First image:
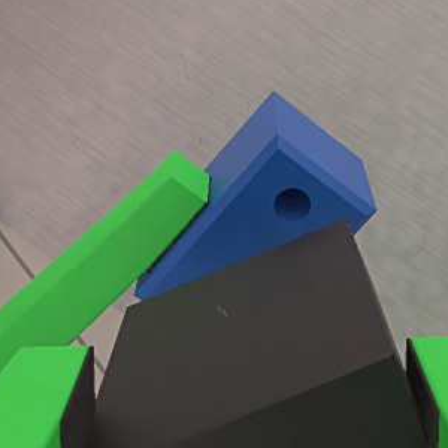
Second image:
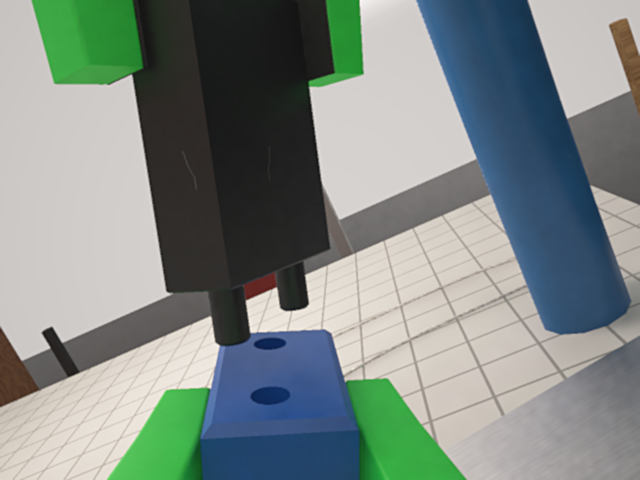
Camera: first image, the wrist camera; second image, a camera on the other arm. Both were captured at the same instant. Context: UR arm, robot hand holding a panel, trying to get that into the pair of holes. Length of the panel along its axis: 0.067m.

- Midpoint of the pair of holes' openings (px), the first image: (251, 249)
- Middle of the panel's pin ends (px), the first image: (250, 272)
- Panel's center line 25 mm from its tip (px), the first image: (251, 325)
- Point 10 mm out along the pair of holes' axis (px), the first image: (251, 274)
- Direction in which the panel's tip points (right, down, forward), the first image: [-0.08, -0.16, 0.98]
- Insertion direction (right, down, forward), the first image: [-0.08, -0.31, 0.95]
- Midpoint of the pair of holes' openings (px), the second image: (270, 366)
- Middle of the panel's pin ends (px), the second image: (267, 323)
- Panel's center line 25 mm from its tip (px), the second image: (249, 201)
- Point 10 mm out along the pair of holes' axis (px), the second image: (268, 320)
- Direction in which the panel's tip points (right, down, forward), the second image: [0.13, 0.99, 0.10]
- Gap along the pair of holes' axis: 9.4 mm
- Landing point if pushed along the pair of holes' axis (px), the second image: (268, 366)
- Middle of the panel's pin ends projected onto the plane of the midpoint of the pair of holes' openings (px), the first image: (250, 249)
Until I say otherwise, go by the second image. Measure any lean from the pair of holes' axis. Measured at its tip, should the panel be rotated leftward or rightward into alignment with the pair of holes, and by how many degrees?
Leftward, 6°
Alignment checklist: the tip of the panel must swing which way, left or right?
left
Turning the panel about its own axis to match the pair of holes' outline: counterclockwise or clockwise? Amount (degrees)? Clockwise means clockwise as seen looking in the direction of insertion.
28° counterclockwise
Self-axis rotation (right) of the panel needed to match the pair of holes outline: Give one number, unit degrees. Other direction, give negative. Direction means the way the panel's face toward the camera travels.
28
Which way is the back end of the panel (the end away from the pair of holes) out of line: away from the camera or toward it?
Away from the camera
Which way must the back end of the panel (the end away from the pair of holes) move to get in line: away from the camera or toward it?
Toward it
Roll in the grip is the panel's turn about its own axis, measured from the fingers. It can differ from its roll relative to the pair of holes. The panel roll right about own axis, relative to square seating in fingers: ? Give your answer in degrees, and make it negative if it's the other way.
22
